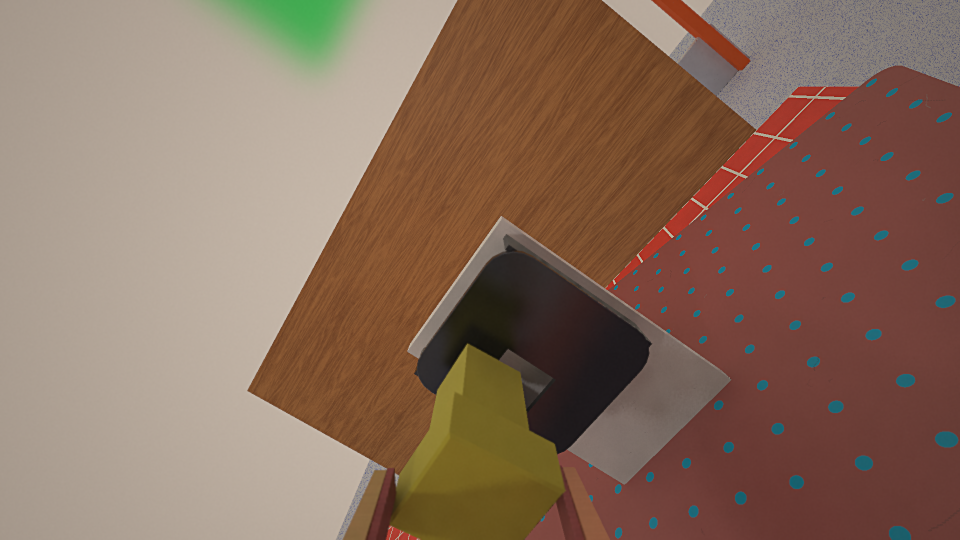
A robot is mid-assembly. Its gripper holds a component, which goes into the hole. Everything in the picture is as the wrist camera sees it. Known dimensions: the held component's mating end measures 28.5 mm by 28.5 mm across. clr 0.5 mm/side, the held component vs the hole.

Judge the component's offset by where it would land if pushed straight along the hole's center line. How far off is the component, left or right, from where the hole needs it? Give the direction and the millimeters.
17 mm left
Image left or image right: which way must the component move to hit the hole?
Image right
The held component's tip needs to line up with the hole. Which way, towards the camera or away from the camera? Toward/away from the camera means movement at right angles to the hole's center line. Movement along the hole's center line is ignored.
Away
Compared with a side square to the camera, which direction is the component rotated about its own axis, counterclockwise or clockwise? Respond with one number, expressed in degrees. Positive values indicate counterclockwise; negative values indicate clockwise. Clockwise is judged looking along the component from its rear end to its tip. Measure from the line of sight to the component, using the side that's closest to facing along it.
-29
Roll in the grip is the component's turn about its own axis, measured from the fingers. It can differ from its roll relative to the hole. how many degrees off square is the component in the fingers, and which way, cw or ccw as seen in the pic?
31° cw
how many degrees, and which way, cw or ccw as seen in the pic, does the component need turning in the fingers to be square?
31° ccw
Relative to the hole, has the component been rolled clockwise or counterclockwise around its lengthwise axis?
Counterclockwise
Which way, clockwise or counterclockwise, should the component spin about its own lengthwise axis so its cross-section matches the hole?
Clockwise
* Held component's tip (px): [478, 381]
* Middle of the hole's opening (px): [514, 385]
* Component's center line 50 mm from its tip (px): [475, 456]
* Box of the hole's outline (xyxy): [473, 349, 555, 420]
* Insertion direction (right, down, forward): [0.02, -0.30, 0.95]
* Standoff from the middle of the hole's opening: 12 mm
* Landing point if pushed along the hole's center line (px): [478, 368]
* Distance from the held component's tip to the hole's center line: 20 mm
